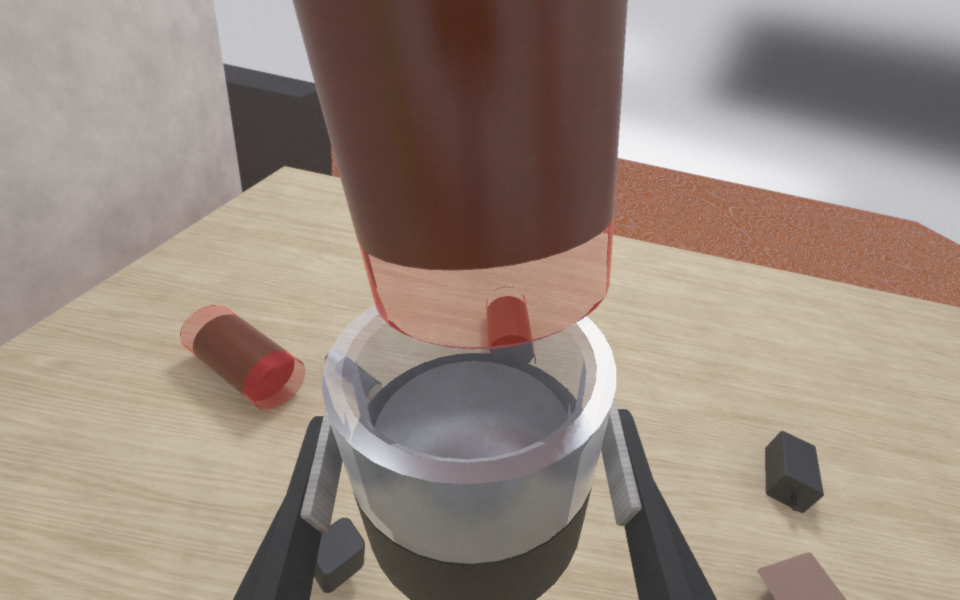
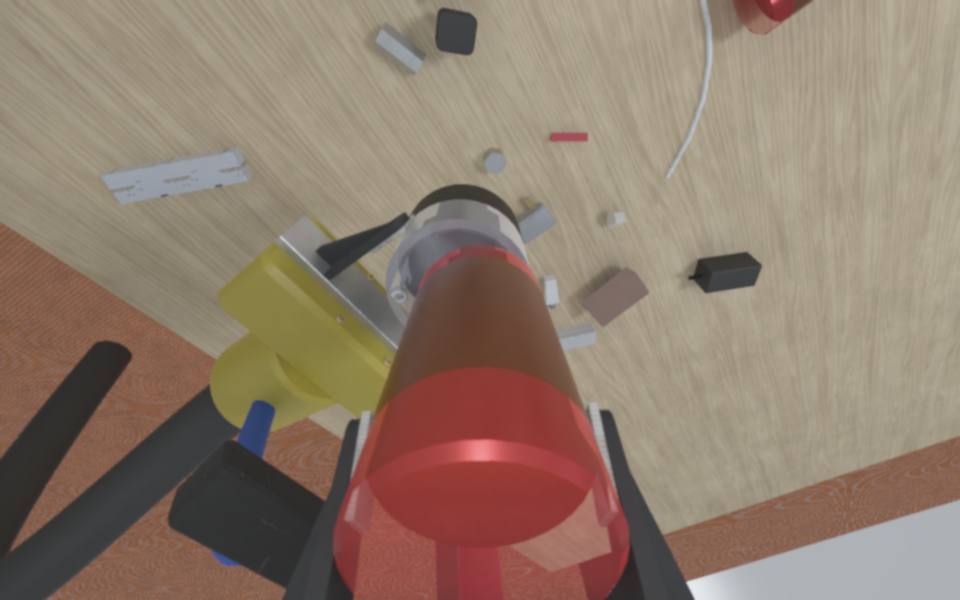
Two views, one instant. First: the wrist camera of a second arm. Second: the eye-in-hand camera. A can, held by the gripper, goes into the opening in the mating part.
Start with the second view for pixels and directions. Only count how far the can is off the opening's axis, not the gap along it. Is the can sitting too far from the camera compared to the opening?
No
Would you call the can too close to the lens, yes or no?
Yes
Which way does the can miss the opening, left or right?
right
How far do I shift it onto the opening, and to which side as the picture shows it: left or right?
9.0 mm to the left
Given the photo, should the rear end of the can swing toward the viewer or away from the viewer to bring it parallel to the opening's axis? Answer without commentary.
away
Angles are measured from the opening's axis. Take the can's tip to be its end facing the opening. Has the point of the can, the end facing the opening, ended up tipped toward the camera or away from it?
Away from it
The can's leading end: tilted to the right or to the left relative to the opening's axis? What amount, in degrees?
0.2 degrees right
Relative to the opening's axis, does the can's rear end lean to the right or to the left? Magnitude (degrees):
0.2 degrees left
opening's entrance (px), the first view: [469, 352]
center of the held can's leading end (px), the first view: [490, 284]
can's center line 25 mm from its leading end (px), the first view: [479, 171]
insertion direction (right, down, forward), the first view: [0.01, 0.82, 0.57]
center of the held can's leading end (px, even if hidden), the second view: [479, 303]
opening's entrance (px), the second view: [458, 289]
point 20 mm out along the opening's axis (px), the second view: [456, 313]
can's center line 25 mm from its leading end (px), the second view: [479, 331]
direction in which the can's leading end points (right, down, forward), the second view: [0.00, -0.39, 0.92]
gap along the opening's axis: 13.4 mm
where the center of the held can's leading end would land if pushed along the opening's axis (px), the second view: [479, 288]
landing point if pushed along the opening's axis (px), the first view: [490, 331]
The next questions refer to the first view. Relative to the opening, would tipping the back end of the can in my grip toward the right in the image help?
Yes
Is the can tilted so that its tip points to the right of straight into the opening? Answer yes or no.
yes
